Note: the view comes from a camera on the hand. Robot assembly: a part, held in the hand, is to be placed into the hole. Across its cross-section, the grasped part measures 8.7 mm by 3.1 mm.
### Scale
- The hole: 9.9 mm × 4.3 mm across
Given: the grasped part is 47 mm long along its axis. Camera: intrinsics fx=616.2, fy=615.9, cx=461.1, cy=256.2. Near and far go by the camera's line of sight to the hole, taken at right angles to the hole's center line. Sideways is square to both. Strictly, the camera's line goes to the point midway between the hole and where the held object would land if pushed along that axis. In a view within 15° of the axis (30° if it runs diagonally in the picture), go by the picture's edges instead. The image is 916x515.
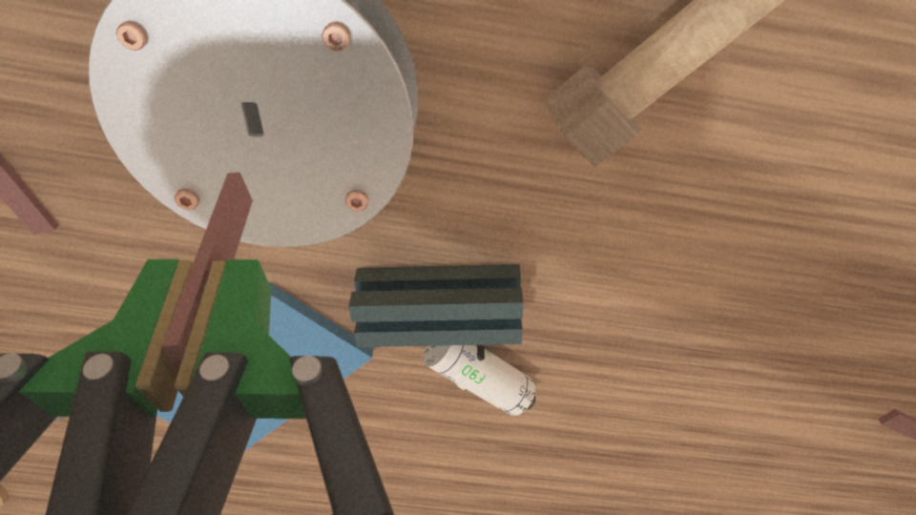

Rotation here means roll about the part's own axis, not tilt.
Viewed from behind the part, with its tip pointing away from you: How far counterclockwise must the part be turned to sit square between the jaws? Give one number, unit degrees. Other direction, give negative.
-5.9

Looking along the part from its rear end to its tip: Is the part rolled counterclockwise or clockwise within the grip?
counterclockwise
